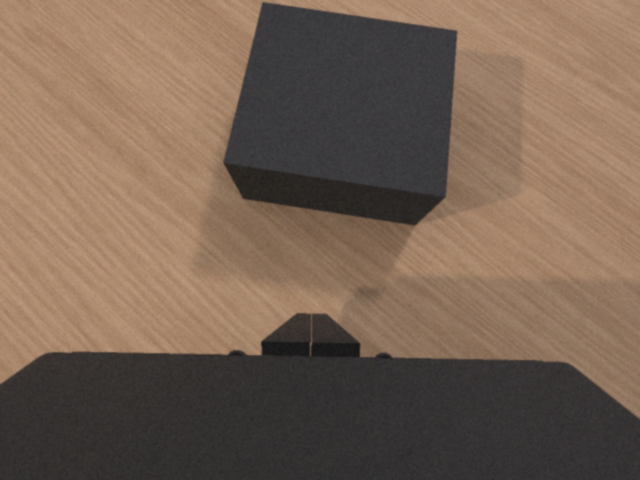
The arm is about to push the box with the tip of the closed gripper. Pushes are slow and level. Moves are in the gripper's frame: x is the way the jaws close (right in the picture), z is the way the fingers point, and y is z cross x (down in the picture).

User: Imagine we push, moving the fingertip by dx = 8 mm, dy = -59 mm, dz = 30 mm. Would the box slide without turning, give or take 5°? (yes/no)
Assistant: yes
